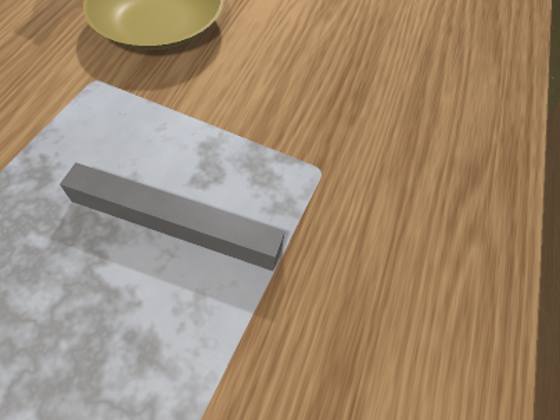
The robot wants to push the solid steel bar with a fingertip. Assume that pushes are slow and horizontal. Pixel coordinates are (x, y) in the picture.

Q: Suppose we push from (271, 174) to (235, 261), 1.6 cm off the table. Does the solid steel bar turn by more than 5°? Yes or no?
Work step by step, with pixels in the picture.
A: In the picture, it goes mostly down.
The center of mass is at (171, 215).
The push's line passes right of the center of mass.
Pushing down, right of the center of mass, turns it clockwise.
Answer: Yes
